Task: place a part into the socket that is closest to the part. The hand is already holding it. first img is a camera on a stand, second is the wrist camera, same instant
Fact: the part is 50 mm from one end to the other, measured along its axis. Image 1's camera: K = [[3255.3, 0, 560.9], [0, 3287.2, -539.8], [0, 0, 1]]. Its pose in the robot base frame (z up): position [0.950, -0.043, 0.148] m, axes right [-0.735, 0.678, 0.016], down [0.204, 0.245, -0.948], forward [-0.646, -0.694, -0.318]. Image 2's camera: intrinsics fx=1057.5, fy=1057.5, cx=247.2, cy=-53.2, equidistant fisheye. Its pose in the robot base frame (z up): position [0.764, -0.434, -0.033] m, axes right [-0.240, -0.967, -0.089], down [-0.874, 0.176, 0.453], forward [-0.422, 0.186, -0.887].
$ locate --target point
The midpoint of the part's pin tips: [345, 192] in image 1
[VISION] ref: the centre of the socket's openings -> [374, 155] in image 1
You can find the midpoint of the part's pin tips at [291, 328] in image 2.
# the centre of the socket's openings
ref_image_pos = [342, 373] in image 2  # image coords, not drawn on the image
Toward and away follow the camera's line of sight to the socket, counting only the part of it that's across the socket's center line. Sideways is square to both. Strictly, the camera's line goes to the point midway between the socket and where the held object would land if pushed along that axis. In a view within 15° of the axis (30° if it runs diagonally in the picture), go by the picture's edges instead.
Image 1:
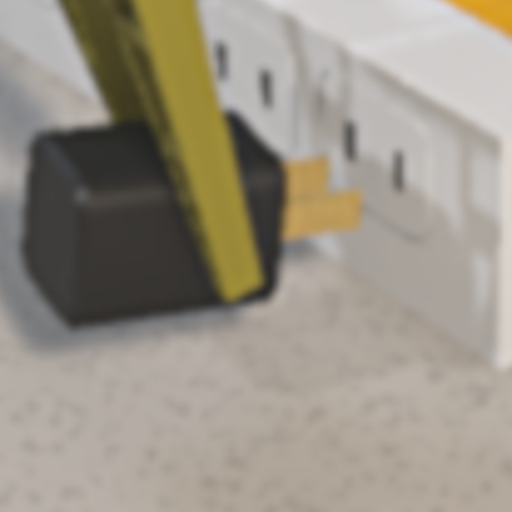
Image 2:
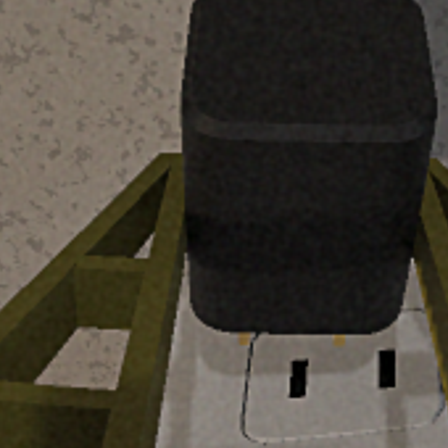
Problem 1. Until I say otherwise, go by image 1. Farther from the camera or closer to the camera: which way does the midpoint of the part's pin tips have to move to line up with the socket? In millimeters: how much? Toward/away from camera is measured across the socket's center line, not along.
farther, 3.9 mm
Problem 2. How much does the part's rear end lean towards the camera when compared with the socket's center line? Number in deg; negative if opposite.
-7
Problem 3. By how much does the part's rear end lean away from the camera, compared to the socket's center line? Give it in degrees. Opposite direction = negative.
+7
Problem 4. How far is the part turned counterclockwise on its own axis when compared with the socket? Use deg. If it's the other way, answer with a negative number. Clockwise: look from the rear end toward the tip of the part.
+2
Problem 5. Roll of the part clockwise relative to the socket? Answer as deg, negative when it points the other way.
-2
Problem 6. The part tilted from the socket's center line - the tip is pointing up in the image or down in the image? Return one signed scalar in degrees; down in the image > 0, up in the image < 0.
+15
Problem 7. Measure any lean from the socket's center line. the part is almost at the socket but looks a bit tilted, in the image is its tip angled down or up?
its tip is angled down.
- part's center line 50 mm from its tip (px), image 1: [51, 230]
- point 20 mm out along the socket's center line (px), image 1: [278, 198]
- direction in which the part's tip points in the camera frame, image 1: [0.88, -0.01, 0.48]
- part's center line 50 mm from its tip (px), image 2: [308, 50]
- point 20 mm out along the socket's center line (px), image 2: [313, 277]
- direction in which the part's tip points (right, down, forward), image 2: [-0.01, 0.82, 0.57]
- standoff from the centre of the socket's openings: 10.4 mm
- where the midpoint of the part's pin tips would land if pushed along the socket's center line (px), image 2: [306, 375]
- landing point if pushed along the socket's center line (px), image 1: [394, 170]
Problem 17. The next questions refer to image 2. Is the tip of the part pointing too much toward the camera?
No
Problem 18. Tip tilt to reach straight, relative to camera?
11° toward the camera.
